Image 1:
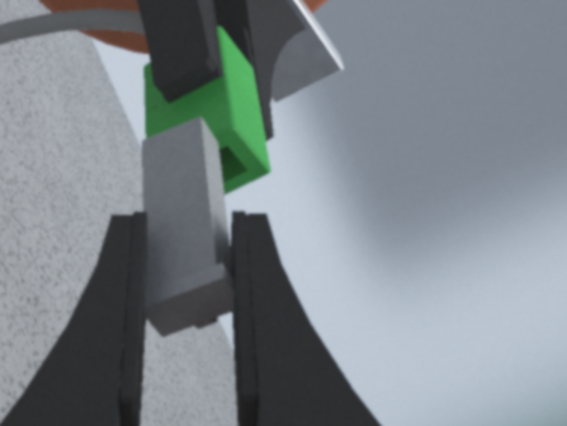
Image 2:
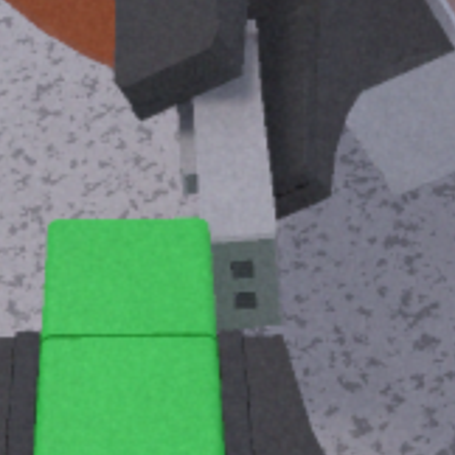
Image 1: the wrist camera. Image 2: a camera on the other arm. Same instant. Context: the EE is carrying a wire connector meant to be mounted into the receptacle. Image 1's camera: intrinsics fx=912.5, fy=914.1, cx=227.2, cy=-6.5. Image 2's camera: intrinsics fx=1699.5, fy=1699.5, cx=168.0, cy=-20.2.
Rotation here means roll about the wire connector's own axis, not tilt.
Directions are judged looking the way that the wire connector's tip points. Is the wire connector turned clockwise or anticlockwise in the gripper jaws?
Anticlockwise

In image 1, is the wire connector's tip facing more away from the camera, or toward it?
Away

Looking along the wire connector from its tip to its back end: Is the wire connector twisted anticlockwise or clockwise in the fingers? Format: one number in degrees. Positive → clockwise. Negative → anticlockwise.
25.9

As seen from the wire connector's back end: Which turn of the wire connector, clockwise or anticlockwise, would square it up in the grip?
Clockwise
